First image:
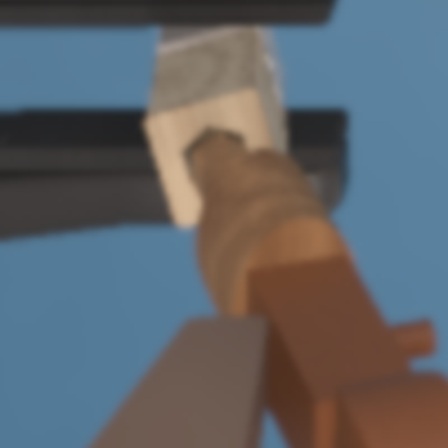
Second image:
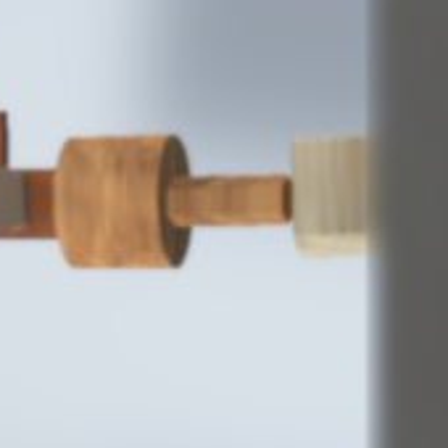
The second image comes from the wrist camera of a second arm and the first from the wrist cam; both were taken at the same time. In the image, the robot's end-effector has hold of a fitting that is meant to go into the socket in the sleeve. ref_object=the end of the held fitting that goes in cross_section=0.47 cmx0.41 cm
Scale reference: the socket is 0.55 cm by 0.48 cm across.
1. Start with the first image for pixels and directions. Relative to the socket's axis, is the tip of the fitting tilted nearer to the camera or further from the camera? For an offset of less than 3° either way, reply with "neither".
neither
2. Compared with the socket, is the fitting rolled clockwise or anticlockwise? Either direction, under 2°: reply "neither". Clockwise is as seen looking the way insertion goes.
Clockwise
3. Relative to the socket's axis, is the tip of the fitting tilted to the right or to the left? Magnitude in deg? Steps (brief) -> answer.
Tip at (218, 162)
30 mm back along its center line: (331, 373)
If it were straight, that would be at (205, 375)
The difference has a component of 126.1 px to the right
At about 16.44 px/mm, that's 126.1 / 16.44 = 7.7 mm
Its back end leans asin(7.7 / 30) = 15° that way, so its tip points to the left
Answer: 15° left
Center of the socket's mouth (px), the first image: (216, 158)
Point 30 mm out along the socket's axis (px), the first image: (203, 369)
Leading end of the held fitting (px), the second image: (288, 200)
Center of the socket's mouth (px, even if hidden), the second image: (295, 199)
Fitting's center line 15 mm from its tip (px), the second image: (140, 202)
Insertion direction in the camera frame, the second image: [1.00, -0.04, -0.09]
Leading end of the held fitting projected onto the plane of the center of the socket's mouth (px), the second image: (295, 199)
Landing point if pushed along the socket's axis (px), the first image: (218, 158)
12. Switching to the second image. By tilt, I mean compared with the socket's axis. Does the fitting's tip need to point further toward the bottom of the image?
No
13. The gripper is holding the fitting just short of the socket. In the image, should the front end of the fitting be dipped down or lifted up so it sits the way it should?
up
